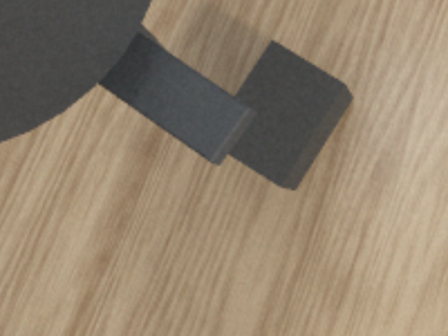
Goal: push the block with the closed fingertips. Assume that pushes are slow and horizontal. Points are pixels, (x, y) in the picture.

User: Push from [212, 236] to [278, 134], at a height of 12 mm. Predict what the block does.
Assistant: It slides along with almost no turn.
